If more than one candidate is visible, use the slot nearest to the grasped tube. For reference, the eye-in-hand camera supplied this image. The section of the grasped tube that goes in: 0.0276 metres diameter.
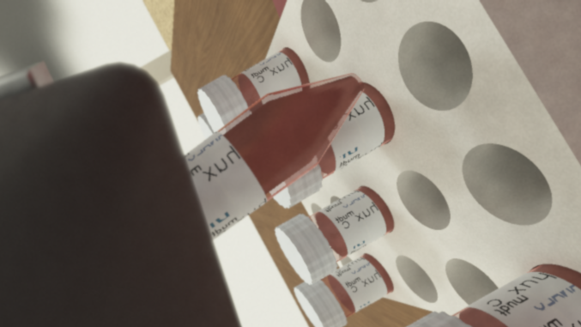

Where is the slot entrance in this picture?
[431, 68]
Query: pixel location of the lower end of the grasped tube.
[356, 82]
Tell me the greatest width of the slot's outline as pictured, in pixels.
92
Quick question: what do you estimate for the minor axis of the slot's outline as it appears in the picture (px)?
70
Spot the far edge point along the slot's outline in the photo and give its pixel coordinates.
[404, 82]
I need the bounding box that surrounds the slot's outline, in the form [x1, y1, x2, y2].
[398, 21, 472, 110]
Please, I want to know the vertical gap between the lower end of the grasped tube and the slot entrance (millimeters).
22
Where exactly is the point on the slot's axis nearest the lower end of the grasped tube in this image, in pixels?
[370, 103]
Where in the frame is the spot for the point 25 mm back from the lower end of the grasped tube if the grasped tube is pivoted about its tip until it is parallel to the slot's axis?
[286, 122]
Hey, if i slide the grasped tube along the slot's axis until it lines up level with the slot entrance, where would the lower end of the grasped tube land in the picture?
[417, 47]
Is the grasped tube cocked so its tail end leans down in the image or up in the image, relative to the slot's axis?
down
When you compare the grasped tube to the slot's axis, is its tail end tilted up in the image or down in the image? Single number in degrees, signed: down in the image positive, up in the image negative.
6.8
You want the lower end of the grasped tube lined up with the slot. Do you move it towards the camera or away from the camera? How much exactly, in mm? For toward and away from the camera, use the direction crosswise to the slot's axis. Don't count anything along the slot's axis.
2 mm towards
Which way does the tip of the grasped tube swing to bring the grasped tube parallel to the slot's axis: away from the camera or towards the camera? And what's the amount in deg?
4.2° away
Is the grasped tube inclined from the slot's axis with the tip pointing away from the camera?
no
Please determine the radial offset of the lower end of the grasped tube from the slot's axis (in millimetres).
8
